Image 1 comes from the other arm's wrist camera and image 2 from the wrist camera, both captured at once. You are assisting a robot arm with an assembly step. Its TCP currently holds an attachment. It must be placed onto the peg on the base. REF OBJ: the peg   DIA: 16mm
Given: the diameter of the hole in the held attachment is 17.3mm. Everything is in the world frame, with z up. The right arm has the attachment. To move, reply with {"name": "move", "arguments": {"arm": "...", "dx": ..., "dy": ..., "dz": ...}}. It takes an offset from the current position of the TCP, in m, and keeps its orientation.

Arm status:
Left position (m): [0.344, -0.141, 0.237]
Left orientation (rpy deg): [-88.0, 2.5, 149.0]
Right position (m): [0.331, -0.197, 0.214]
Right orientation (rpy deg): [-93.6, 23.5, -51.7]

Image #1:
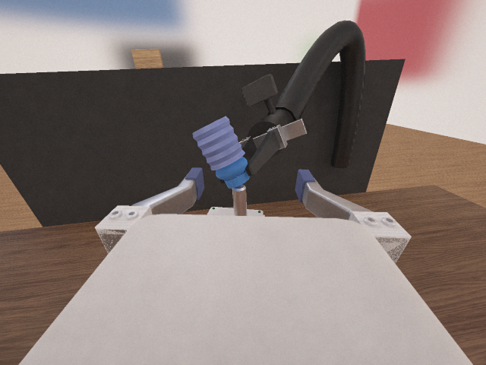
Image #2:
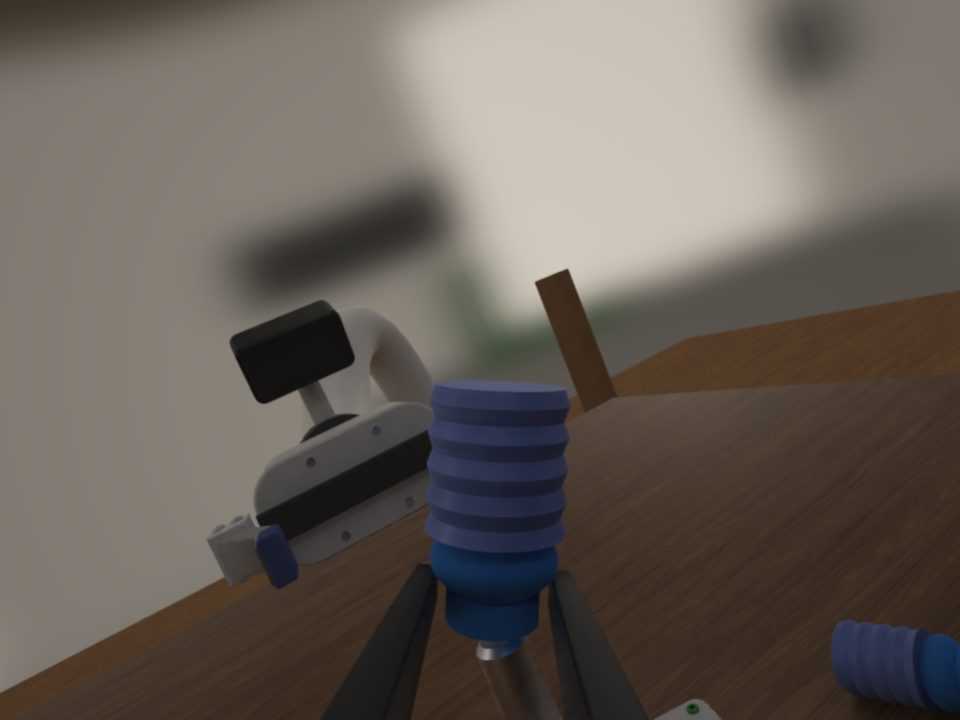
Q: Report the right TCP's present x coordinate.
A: 0.331 m
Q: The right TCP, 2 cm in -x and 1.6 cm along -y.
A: {"name": "move", "arguments": {"arm": "right", "dx": -0.020, "dy": -0.016, "dz": 0.000}}
